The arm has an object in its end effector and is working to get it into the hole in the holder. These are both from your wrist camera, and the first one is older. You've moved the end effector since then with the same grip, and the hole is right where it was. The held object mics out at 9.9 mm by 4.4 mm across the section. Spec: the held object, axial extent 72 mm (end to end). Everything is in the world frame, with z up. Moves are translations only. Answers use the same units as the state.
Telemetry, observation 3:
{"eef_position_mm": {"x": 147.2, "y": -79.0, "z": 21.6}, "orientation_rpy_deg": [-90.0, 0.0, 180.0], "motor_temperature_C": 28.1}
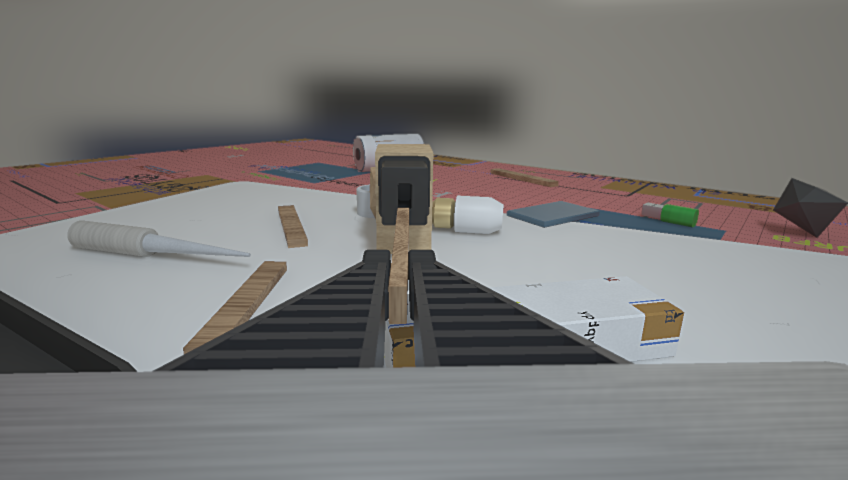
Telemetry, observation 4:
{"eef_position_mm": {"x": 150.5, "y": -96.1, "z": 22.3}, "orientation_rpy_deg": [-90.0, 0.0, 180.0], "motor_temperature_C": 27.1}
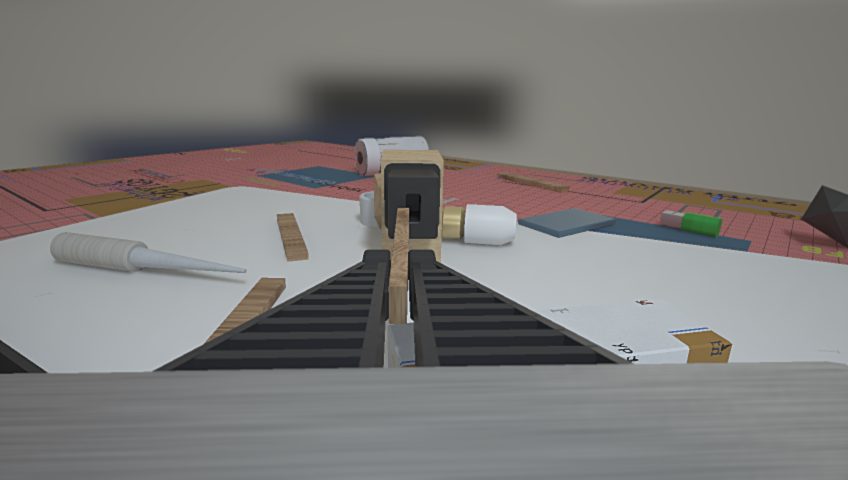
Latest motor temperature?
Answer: 27.1 C
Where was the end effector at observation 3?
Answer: {"x": 147.2, "y": -79.0, "z": 21.6}
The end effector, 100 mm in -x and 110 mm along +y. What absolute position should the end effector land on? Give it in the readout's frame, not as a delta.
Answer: {"x": 50.5, "y": 13.9, "z": 22.3}
